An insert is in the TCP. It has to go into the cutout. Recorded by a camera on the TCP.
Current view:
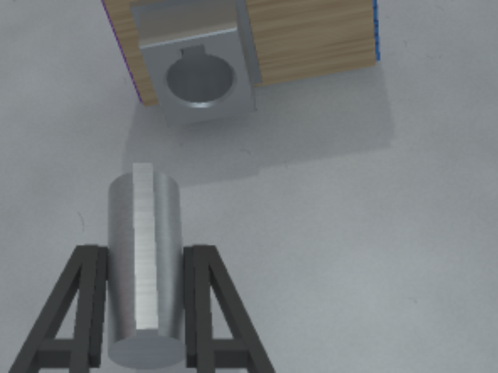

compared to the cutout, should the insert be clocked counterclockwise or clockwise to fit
counterclockwise
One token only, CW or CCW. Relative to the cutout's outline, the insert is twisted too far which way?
CW
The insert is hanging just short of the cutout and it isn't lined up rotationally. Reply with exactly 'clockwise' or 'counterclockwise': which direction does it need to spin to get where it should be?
counterclockwise
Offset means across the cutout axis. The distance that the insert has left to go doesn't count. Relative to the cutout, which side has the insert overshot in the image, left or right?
Left
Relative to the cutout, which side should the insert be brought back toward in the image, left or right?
Right
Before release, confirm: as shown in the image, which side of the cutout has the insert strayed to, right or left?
Left
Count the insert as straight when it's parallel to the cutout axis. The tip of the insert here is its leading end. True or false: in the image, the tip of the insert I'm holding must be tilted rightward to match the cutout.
True
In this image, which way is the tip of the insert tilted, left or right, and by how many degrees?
Left, 2 degrees
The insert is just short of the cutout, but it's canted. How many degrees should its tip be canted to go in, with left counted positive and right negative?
-2°
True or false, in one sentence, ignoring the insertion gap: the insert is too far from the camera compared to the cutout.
False, it is not too far from the camera.
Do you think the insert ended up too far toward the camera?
Yes
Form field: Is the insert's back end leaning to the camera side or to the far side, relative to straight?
The back end leans 2° to the far side.
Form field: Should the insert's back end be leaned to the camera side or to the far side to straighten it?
The back end should be leaned 2° to the camera side.
